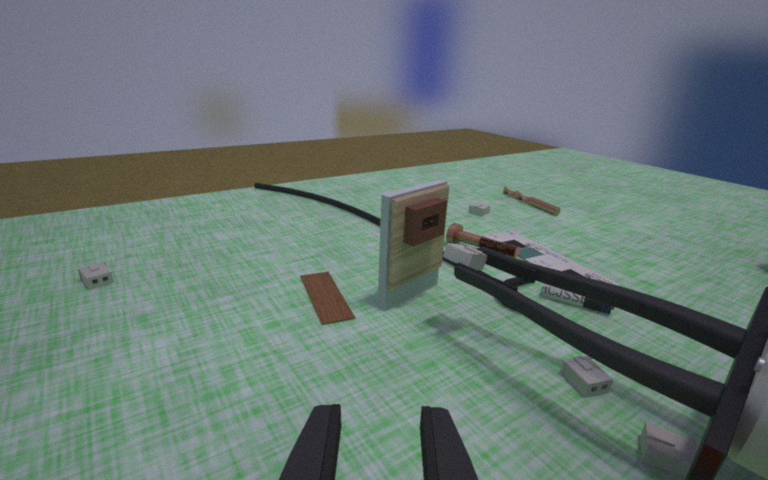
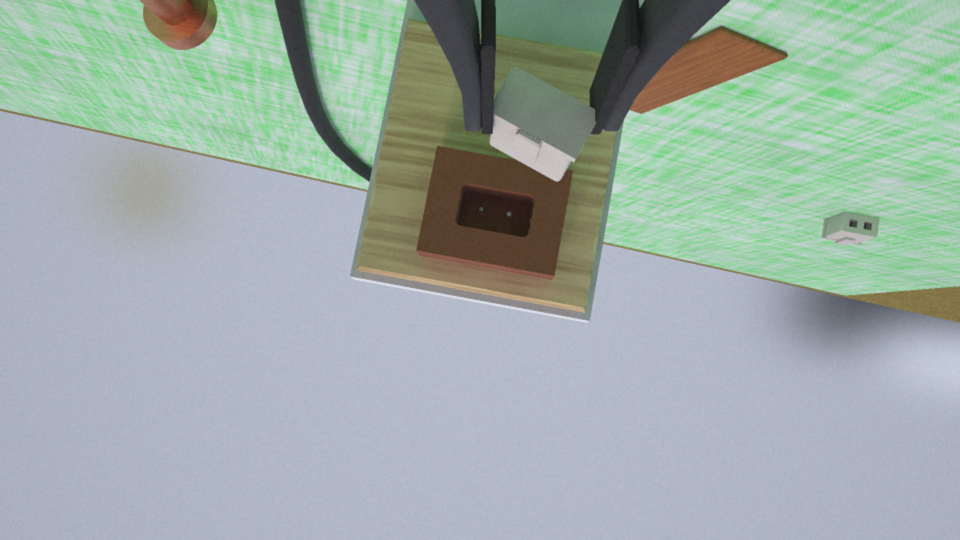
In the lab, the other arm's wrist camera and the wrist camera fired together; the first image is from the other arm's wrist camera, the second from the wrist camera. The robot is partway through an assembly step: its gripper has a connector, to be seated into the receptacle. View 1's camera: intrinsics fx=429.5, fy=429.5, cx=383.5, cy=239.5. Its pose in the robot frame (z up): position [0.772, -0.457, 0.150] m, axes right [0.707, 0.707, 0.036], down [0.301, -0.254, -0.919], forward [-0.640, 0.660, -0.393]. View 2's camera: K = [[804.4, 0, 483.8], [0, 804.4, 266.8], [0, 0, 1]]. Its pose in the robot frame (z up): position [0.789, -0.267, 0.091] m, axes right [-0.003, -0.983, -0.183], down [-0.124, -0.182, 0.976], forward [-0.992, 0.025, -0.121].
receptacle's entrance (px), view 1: [430, 223]
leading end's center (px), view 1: [451, 250]
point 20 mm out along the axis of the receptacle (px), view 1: [457, 232]
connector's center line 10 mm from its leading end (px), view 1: [466, 256]
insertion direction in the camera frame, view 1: [-0.71, -0.30, 0.64]
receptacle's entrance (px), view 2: [495, 210]
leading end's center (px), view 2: [534, 144]
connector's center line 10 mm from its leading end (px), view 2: [539, 127]
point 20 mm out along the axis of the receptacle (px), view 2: [496, 189]
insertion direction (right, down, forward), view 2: [0.00, 0.12, 0.99]
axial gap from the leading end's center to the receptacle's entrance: 21 mm
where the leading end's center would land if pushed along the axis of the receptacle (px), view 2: [528, 172]
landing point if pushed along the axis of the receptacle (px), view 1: [423, 239]
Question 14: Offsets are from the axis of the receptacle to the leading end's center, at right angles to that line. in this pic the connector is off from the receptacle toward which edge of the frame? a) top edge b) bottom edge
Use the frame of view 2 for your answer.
a
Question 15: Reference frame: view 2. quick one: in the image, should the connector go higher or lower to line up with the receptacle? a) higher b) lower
b
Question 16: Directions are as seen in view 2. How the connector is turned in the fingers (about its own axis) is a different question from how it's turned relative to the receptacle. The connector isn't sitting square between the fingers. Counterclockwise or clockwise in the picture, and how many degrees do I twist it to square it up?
Counterclockwise, 29°
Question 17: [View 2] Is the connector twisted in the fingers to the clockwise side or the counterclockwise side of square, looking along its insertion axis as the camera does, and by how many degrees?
the clockwise side, 29 degrees
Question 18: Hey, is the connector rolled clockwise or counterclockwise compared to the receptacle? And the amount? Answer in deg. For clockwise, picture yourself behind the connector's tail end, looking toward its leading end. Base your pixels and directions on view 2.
19° clockwise
